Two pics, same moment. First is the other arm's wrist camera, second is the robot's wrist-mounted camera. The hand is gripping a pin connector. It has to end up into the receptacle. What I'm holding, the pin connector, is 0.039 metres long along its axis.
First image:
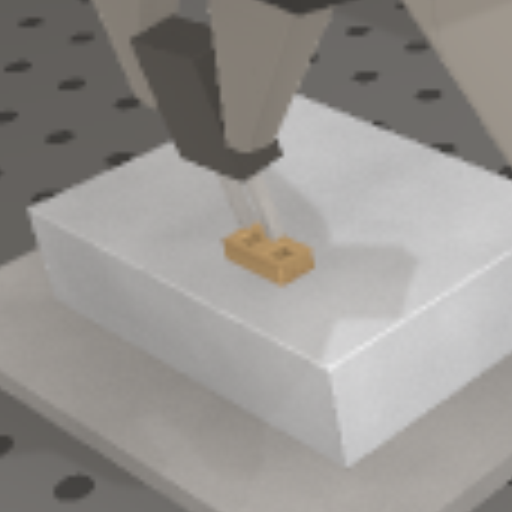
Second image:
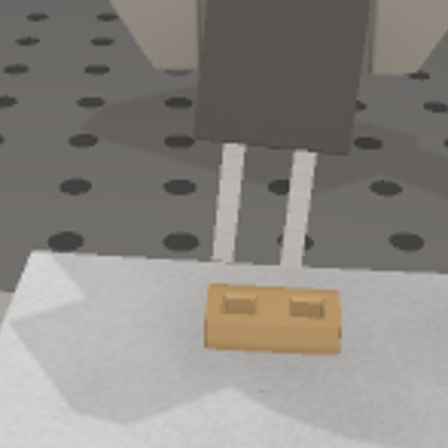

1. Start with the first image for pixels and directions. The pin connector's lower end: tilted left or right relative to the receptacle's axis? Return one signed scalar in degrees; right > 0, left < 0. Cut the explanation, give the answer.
9

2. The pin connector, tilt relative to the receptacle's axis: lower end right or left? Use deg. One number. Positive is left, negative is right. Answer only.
-9

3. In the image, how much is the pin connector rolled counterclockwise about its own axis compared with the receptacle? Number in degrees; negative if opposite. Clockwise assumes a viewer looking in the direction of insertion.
0

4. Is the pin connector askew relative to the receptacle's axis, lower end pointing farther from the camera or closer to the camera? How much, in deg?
Farther, 2°

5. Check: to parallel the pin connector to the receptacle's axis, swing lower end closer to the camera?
Yes

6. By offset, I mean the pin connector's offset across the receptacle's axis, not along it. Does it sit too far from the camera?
No.

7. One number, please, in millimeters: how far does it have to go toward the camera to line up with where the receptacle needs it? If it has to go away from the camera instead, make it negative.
-3.0 mm

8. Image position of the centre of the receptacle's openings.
(266, 244)

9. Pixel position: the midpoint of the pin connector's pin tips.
(261, 229)

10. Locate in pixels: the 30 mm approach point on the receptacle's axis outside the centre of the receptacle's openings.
(235, 94)

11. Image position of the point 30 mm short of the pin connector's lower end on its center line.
(201, 84)

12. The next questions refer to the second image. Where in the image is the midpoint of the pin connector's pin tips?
(256, 260)

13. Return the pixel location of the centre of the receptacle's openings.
(273, 305)

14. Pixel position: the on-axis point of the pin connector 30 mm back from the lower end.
(286, 9)

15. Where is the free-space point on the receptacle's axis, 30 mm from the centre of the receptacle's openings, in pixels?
(289, 69)

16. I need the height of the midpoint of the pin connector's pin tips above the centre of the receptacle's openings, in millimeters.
4.9 mm

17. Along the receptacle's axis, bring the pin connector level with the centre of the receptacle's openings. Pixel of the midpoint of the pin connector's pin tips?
(254, 295)

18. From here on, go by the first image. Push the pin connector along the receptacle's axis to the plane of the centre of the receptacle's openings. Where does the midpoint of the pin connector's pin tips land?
(266, 252)

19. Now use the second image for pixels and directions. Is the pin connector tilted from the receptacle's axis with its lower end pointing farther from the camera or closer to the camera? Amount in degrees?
Closer, 9°

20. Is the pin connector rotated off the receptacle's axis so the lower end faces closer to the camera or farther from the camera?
Closer
